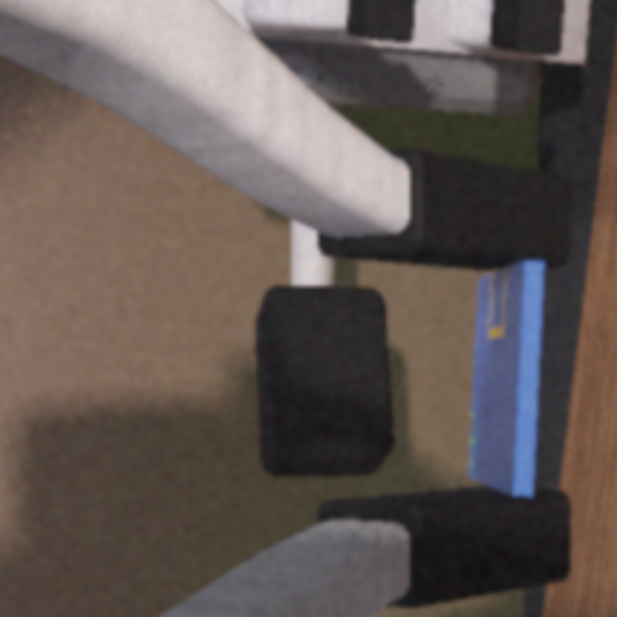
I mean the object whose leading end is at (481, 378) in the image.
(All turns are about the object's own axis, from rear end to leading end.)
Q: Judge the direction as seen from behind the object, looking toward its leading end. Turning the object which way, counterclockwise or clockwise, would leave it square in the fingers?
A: Counterclockwise

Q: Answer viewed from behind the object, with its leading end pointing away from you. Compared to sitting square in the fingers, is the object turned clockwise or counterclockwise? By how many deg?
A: 3° clockwise

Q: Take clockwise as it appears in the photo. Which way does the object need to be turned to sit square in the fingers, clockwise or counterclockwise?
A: Counterclockwise

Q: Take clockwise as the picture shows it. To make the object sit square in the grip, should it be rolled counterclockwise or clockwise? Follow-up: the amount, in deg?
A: 3° counterclockwise
